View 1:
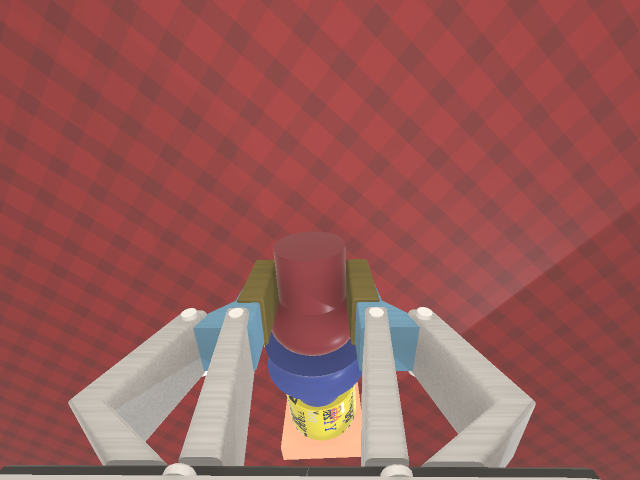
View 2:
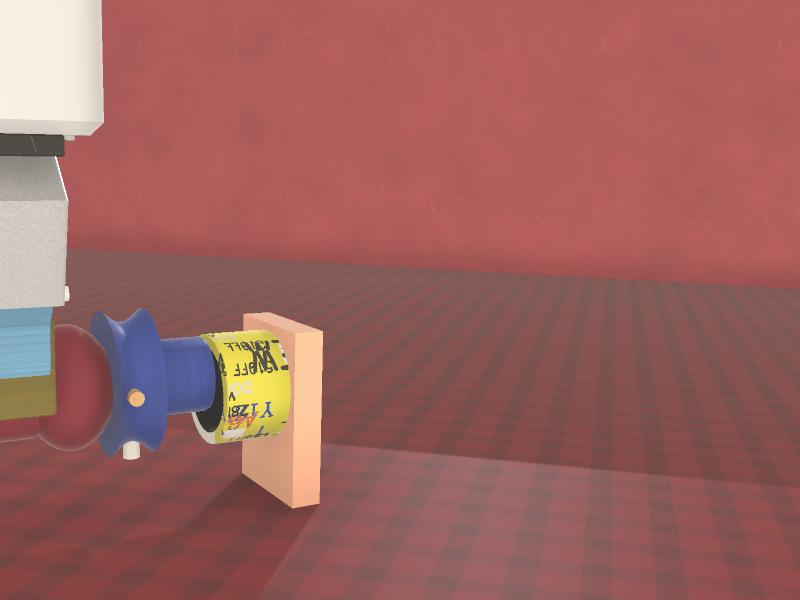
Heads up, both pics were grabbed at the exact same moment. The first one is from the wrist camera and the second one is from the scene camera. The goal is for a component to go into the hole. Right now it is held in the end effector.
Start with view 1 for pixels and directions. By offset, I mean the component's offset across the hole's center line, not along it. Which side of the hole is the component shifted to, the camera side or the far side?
The camera side, 6.0 mm.

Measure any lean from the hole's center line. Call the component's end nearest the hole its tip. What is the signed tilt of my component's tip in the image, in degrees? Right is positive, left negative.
-3°

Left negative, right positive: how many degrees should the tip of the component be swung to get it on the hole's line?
3°

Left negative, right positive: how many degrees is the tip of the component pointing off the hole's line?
-3°

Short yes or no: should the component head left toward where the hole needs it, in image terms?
No

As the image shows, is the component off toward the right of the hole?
No

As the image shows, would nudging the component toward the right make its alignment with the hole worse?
No
